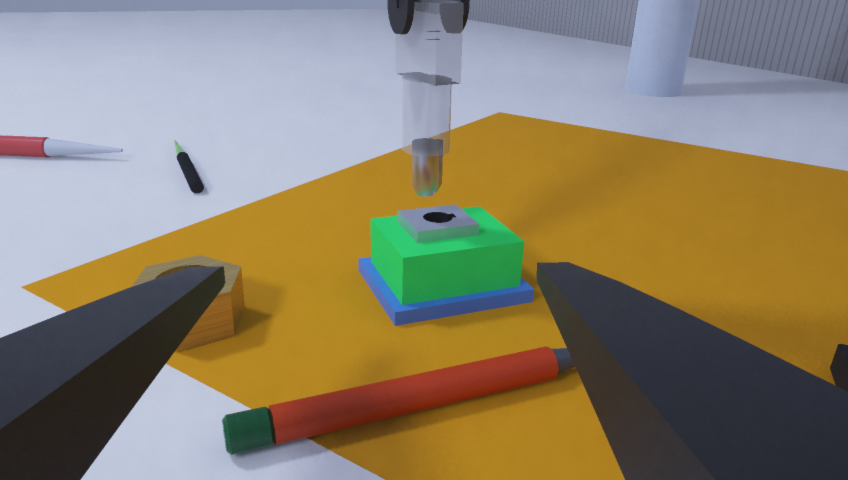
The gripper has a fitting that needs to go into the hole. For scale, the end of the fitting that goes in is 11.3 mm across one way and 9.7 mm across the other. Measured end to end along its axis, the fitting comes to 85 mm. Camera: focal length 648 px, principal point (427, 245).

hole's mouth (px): (437, 217)
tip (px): (425, 193)
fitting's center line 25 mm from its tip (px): (426, 125)
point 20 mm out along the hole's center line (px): (440, 165)
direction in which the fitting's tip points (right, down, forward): [-0.02, 0.92, 0.40]
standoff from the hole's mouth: 9.9 mm
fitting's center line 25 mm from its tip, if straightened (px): (427, 126)
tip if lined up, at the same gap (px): (438, 192)
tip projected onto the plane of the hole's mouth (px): (424, 218)
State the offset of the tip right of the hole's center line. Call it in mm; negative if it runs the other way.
-5.0
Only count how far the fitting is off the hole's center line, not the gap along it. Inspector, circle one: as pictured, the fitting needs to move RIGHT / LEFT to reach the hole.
Right
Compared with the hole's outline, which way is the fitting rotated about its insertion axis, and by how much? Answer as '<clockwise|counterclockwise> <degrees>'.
counterclockwise 8.9
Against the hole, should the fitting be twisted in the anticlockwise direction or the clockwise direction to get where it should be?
clockwise
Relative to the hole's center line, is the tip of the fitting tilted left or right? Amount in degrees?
1.1° right
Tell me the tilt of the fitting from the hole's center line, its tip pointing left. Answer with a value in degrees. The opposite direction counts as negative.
-1.1
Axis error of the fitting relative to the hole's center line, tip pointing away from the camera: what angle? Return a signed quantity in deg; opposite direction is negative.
-0.5
